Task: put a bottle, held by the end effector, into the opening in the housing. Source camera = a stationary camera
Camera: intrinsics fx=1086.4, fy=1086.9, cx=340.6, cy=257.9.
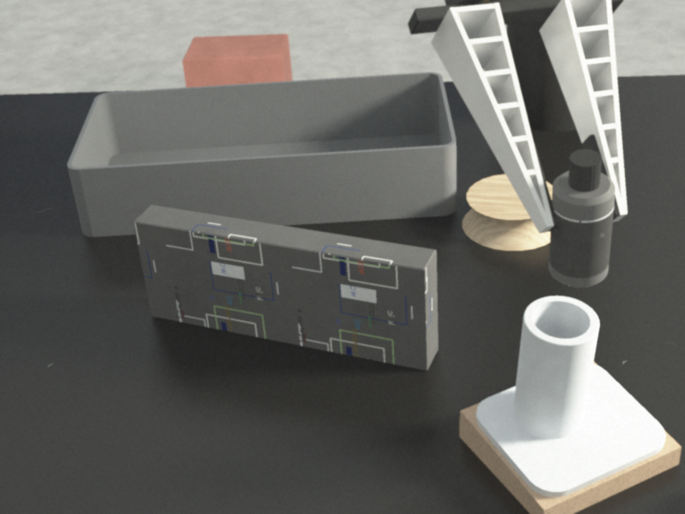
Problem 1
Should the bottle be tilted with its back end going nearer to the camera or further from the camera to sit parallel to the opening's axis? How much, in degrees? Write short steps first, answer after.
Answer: If it were straight, the bottle would be seen about 52° from end-on
It's seen about 50° from end-on
Its back end leans 52 - 50 = 2° nearer to the camera, so its leading end points further from the camera
So: further, 2 degrees
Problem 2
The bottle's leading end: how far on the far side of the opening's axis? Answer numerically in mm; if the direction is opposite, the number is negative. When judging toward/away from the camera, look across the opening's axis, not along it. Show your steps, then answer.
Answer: Leading end at (578,271), opening at (561,319)
Gap along the axis ≈ 32.9 mm
Pushed straight in, it lands at (569,330)
Its miss has a component of 9.8 px nearer to the camera
Scale that way ≈ 1.49 px/mm
Offset = 9.8 / 1.49 = 6.6 mm
So: -6.6
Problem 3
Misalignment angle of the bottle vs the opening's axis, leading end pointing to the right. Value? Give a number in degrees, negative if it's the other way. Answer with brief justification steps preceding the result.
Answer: Leading end at (578,271)
50 mm back along its center line: (584,173)
If it were straight, that would be at (592,171)
The difference has a component of 7.9 px to the left
At about 2.63 px/mm, that's 7.9 / 2.63 = 3.0 mm
Its back end leans asin(3.0 / 50) = 3° that way, so its leading end points to the right
So: 3
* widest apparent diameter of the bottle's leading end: 49 px
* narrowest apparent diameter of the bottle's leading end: 31 px
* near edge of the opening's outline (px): (558,338)
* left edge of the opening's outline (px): (532,315)
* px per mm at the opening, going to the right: 2.3
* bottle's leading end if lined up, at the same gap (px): (569,261)
